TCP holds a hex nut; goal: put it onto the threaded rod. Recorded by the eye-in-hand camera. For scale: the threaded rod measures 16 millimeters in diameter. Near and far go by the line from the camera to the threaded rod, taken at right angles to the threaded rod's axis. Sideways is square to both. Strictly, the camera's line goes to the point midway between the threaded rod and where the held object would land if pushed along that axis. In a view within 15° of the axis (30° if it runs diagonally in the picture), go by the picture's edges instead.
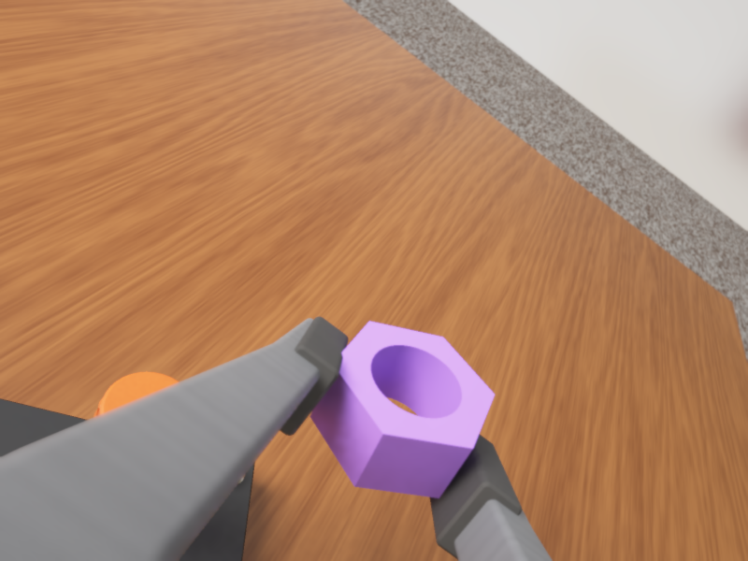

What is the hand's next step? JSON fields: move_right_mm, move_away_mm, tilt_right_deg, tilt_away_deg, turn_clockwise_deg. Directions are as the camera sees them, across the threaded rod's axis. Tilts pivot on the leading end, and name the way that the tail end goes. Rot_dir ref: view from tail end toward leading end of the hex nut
{"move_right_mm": -33.9, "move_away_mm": -20.6, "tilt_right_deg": 12, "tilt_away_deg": -3, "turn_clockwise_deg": 0}

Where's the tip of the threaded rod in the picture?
(152, 410)

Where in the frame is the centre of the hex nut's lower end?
(388, 430)

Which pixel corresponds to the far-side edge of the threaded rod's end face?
(180, 383)

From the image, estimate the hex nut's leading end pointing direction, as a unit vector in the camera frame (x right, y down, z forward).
[-0.33, 0.78, 0.54]

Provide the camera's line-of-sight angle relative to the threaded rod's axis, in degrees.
33

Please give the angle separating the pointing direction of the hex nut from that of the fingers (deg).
65

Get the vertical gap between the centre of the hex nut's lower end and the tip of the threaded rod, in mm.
8.3

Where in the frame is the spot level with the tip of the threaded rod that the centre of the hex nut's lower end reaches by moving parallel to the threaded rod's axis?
(366, 452)
